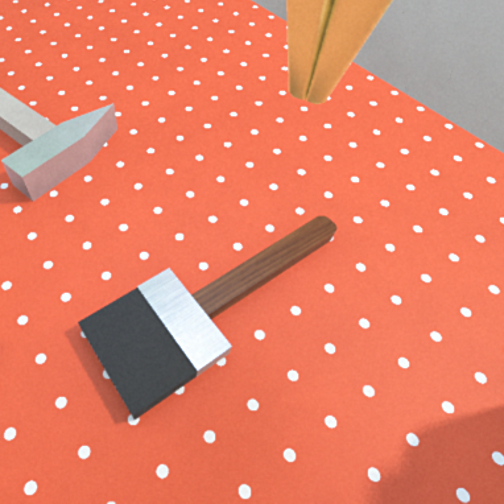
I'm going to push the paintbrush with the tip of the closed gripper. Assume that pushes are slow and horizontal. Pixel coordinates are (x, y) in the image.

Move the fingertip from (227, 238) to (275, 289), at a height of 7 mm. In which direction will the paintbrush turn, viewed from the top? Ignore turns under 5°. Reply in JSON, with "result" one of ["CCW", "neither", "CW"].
{"result": "CW"}
